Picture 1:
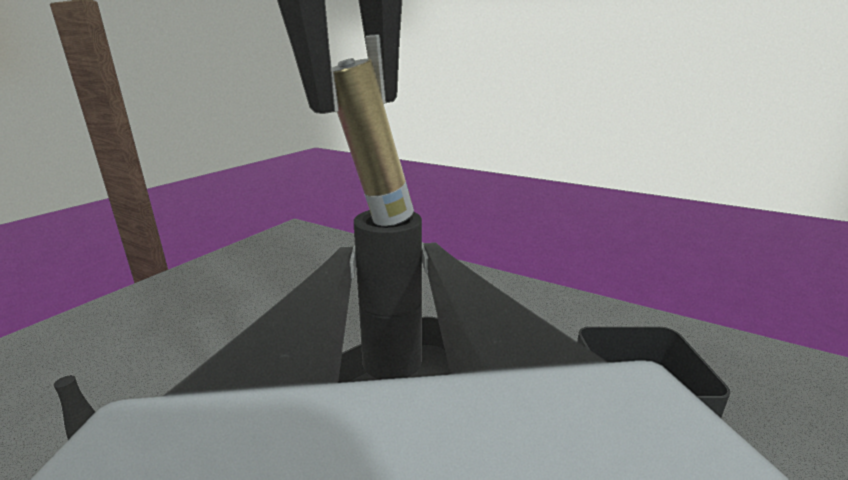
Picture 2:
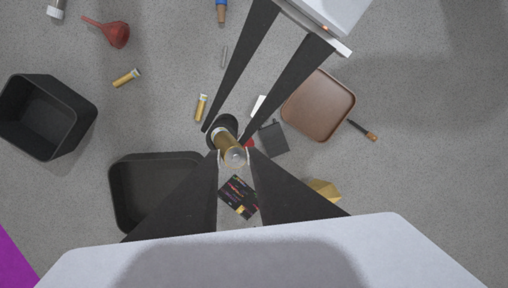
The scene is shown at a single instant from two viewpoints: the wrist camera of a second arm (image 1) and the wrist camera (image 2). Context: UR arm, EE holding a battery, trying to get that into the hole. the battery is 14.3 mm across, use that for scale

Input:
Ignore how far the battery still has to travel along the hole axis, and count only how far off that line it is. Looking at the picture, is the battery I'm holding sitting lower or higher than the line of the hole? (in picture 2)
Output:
higher
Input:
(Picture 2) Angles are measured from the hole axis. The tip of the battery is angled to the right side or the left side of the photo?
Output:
It is angled to the left side.
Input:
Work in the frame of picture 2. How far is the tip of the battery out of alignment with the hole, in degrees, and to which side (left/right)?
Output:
15.2 degrees, left
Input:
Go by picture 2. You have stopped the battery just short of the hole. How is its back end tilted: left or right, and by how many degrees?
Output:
Right, 15.2°
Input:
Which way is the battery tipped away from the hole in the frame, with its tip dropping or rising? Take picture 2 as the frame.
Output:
rising
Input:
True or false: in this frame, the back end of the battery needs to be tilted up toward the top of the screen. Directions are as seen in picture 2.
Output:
True
